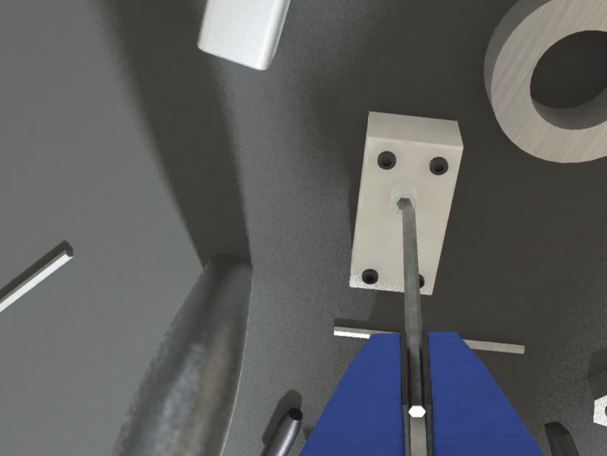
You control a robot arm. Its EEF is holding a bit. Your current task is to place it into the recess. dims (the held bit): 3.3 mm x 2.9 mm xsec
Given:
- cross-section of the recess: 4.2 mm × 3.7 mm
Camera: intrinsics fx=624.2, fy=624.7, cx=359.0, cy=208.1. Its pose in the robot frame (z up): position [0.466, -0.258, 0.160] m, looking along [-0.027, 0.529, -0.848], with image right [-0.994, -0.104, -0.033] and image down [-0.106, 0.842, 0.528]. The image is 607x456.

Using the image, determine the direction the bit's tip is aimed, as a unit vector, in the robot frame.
[-0.01, 0.01, -1.00]
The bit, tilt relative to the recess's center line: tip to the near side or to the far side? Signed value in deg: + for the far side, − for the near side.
1
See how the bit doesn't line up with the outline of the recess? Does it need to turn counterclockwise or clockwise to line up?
clockwise
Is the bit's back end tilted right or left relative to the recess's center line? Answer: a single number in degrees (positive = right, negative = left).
-1
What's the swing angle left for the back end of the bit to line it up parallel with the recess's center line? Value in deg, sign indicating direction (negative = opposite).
-1
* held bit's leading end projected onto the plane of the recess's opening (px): (408, 207)
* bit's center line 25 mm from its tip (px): (411, 267)
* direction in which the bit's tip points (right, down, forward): [0.05, -0.51, 0.86]
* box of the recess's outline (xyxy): [396, 197, 411, 210]
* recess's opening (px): (404, 204)
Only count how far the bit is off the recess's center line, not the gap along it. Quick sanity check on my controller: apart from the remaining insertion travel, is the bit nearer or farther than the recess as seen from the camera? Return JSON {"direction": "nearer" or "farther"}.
{"direction": "farther"}
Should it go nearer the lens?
Yes
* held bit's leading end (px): (408, 209)
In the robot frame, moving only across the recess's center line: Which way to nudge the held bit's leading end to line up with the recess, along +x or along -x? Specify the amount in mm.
1.2 mm +x
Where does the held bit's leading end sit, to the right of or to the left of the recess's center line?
right
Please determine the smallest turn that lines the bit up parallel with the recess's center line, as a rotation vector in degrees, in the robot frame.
[-1, -1, 0]
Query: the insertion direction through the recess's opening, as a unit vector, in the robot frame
[0.00, 0.00, -1.00]
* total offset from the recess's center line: 1.5 mm
